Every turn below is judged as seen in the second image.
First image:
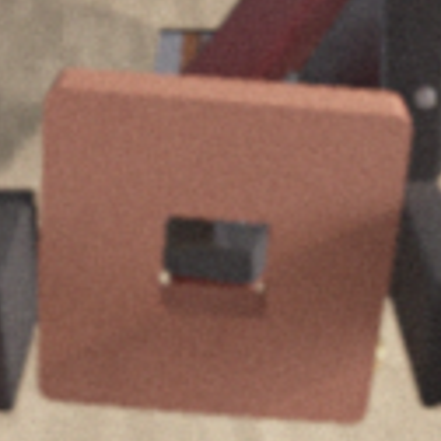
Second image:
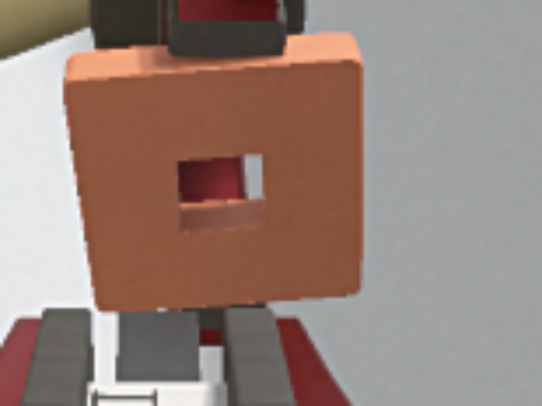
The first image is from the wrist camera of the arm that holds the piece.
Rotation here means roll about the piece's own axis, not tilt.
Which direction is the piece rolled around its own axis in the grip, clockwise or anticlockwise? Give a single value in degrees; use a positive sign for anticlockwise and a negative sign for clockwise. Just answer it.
5.1
